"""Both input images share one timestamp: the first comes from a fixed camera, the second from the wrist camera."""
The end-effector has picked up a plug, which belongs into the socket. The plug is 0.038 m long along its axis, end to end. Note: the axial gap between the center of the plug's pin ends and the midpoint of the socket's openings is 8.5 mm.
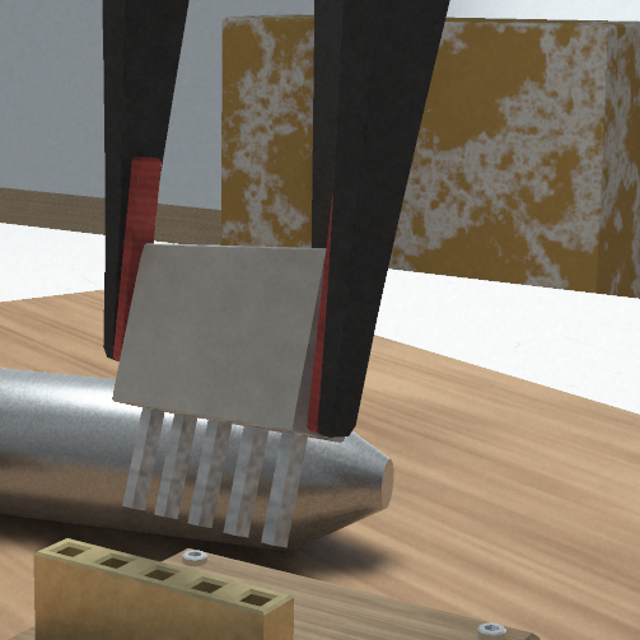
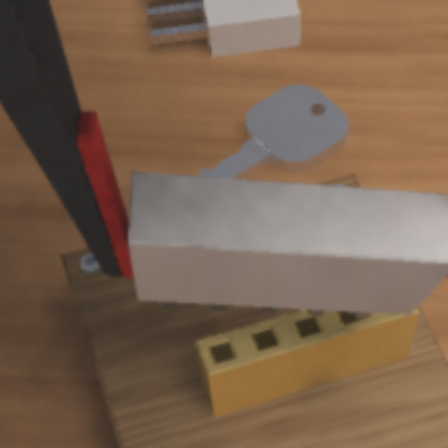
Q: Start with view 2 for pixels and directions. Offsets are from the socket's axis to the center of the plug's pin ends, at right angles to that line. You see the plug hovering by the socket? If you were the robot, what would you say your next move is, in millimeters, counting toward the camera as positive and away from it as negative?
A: -2.0 mm
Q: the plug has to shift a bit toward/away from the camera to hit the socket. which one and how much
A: away, 2.0 mm
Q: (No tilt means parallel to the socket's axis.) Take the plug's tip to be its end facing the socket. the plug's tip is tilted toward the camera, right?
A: no
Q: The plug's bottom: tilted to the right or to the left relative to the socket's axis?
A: Left
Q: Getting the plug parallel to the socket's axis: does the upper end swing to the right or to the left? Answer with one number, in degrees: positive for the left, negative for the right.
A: 7
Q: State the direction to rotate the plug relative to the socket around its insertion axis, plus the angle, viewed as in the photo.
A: counterclockwise, 20°
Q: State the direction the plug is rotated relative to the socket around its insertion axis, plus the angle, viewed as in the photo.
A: clockwise, 20°
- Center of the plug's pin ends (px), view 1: (199, 525)
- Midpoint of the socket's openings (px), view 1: (159, 572)
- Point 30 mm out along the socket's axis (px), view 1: (158, 363)
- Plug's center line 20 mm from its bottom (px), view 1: (228, 381)
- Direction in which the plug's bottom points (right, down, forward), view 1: [-0.19, 0.97, -0.11]
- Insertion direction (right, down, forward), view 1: [0.00, 0.98, 0.18]
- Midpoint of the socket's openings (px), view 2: (307, 325)
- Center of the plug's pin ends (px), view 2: (267, 306)
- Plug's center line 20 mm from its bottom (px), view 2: (281, 266)
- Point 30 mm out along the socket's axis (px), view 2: (312, 206)
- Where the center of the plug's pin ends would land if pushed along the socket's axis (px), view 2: (268, 334)
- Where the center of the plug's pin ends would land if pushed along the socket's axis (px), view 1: (199, 584)
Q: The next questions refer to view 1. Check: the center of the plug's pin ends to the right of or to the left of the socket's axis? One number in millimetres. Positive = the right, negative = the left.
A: 5.6
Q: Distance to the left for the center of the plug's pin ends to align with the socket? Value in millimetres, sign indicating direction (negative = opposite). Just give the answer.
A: 5.6
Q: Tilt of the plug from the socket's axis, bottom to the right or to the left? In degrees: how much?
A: Left, 11 deg
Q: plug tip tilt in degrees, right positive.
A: -11
